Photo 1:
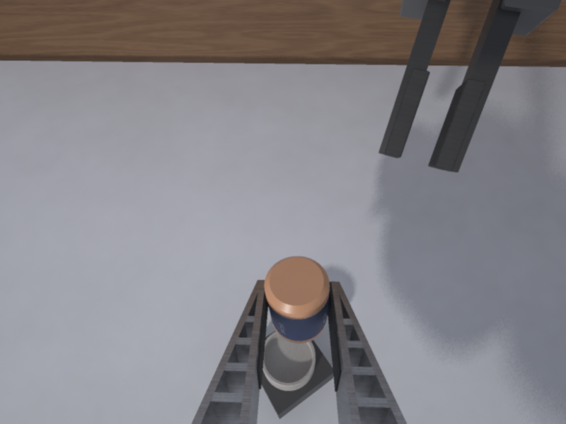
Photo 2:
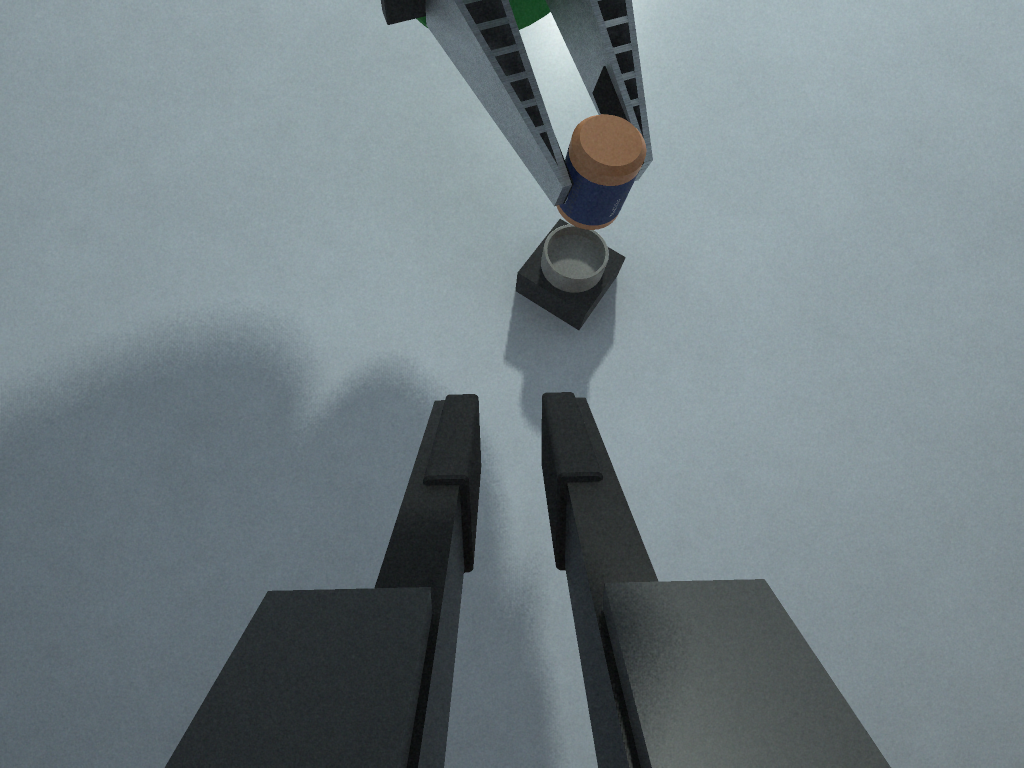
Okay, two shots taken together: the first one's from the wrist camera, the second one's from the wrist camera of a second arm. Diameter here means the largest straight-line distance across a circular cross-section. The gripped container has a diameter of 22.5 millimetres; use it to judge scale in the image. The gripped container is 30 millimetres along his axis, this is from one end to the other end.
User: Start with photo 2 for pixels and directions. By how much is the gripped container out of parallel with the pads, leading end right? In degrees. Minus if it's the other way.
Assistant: -3
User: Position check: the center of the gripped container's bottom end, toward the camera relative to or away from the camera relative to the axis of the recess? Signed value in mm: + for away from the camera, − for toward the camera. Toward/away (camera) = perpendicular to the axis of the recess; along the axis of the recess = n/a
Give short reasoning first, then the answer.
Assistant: Photo 2: leading end at x=586, y=205, recess at x=576, y=251
Photo 1: leading end at x=299, y=317, recess at x=288, y=355
Let g be the gap along the axis, d the offset away from photo 2's camera, and s the offset to the right in photo 2
s ≈ -1.2 mm
In photo 2 it looks 15.6 mm out along the axis: 0.58 g + 0.82 d = 15.6
In photo 1 it looks 13.9 mm out along the axis: 0.26 g - 0.69 d + 0.67 s = 13.9
Solving: g = 37.2 mm, d = -7.3 mm
Answer: -7.3
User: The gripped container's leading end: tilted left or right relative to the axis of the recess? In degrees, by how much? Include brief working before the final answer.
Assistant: Leading end at x=586, y=205
30 mm back along its center line: x=611, y=139
If it were straight, that would be at x=605, y=137
The difference has a component of 5.7 px right
At about 3.45 px/mm, that's 5.7 / 3.45 = 1.7 mm
Its tail end leans asin(1.7 / 30) = 3° that way, so its leading end points left
Answer: left, 3°
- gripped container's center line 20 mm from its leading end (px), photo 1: x=297, y=294
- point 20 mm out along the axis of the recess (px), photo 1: x=287, y=342
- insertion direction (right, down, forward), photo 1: [0.04, 0.64, 0.77]
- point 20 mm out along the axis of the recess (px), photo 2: x=585, y=220
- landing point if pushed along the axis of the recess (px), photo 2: x=569, y=264
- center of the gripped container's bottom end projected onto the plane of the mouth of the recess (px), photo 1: x=299, y=345
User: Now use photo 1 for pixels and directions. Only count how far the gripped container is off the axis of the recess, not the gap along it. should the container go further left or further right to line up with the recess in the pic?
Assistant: further left
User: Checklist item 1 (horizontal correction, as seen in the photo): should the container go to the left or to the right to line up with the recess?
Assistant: Left
